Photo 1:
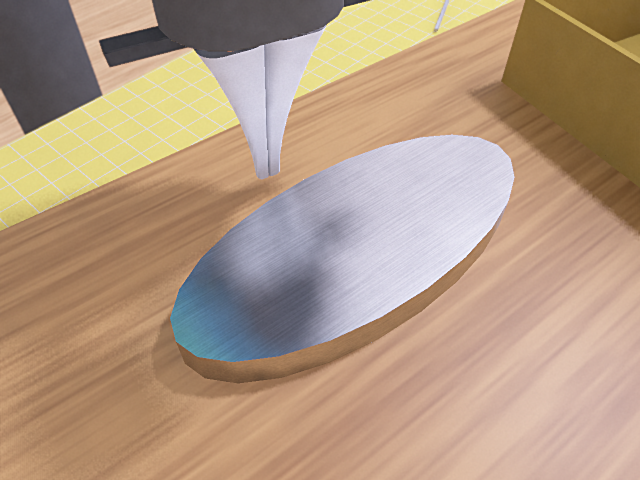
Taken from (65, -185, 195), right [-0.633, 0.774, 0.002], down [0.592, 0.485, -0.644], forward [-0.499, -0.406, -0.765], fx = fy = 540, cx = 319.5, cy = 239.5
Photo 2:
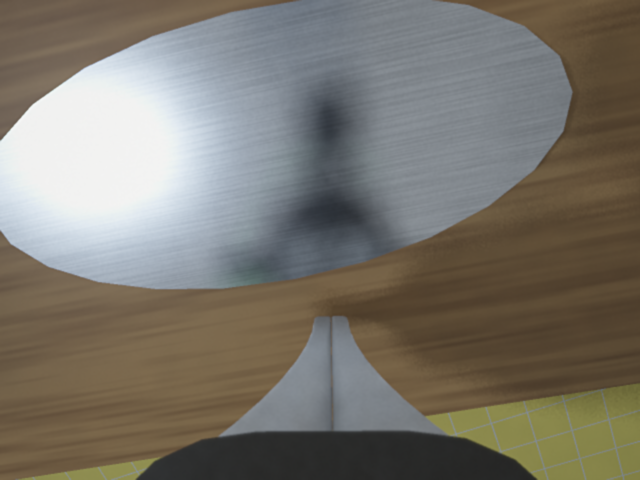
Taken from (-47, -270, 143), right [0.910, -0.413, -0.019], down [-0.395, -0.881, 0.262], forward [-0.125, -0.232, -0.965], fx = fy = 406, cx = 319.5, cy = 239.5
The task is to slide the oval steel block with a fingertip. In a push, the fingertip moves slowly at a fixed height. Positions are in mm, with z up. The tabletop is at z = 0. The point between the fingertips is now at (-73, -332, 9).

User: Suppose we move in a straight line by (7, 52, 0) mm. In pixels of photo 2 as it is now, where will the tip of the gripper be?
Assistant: (285, 182)

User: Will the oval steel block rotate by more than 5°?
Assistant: No.
